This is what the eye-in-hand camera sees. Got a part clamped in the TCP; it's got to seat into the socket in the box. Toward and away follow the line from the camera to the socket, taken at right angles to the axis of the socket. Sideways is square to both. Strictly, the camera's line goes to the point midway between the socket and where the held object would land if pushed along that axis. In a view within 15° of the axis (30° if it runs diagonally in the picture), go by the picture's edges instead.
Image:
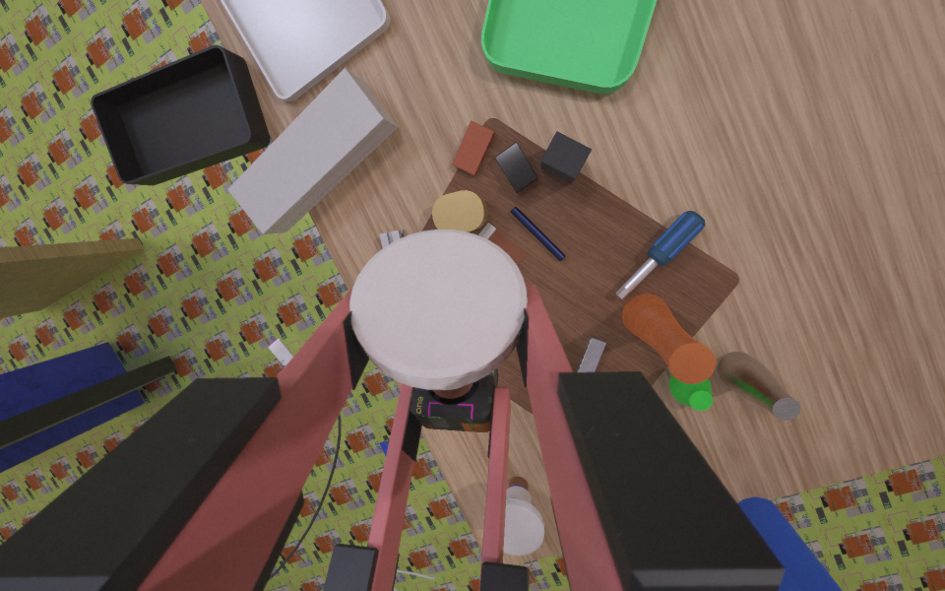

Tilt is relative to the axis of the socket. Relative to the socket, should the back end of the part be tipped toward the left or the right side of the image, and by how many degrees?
Toward the left side, 6 degrees

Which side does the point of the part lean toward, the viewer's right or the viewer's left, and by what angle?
The viewer's left, 6°
